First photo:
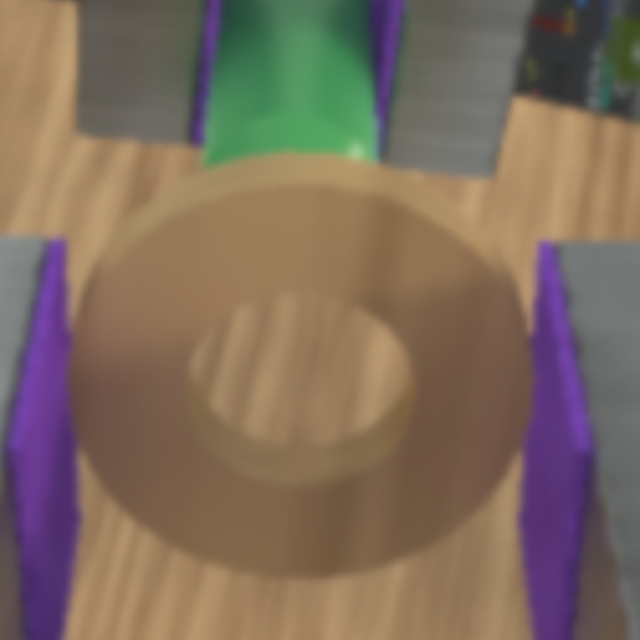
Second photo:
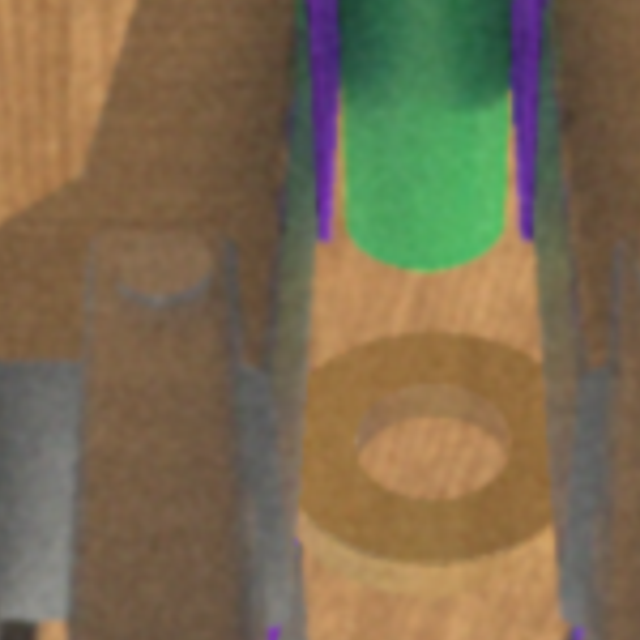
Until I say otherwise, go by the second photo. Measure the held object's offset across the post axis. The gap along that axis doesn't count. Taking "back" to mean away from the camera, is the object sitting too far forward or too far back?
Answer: too far forward

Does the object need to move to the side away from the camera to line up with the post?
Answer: Yes

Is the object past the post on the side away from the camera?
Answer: No

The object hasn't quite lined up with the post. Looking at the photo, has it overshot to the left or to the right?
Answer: It has overshot to the right.
